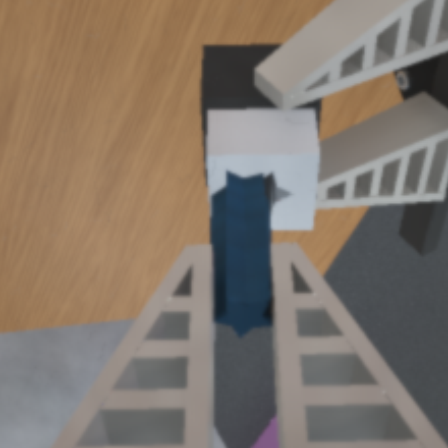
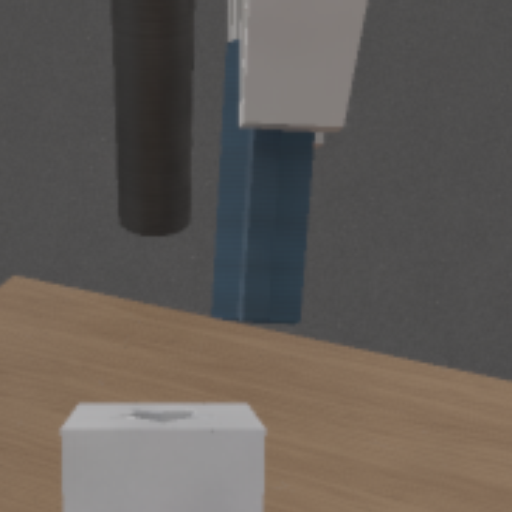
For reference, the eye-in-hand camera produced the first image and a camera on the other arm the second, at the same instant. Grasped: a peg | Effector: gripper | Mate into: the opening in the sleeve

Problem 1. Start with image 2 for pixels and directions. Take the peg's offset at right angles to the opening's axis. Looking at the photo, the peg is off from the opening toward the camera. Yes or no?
No

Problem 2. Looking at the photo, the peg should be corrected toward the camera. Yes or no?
Yes

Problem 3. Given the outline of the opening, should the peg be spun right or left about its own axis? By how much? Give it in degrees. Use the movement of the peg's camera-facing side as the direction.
right, 26°

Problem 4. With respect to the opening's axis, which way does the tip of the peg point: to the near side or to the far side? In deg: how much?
far side, 1°

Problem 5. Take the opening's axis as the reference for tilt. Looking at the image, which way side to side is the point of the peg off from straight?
Left

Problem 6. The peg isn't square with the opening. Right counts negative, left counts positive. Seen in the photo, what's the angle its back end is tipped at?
-3°
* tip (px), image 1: (241, 189)
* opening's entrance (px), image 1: (262, 194)
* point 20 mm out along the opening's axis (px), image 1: (265, 277)
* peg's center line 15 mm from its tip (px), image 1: (242, 254)
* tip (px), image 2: (260, 321)
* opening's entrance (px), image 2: (163, 415)
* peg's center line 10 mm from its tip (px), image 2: (266, 223)
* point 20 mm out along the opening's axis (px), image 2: (163, 215)
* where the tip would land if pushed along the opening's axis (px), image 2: (258, 410)
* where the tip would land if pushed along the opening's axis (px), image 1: (241, 152)

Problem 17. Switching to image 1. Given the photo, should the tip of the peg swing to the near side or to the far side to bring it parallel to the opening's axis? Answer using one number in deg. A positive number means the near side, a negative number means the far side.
3
